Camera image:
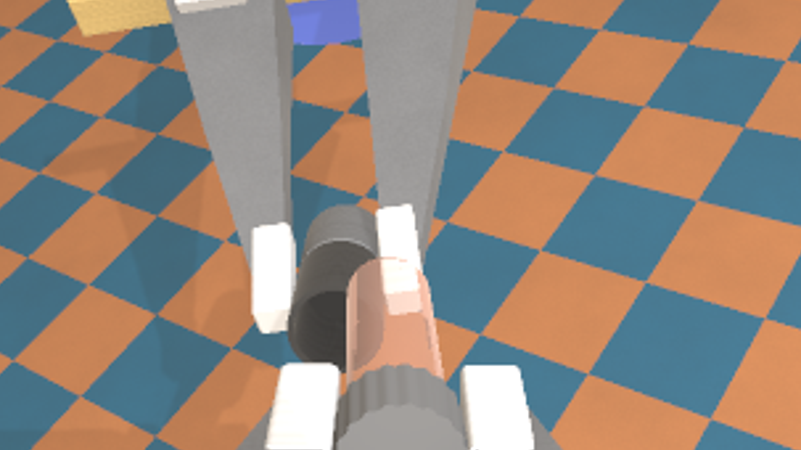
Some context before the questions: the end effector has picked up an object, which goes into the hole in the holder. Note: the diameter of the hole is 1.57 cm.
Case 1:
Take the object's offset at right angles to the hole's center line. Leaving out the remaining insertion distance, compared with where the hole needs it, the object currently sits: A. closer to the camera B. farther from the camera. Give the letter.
A

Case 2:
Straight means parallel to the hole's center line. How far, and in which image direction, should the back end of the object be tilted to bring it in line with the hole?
2° to the left

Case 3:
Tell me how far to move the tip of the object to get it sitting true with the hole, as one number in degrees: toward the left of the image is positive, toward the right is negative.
-2°

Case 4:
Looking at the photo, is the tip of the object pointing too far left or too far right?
It's pointing too far left.

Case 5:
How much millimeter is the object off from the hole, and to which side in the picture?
8.5 mm to the right

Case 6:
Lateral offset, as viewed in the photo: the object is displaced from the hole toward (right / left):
Right
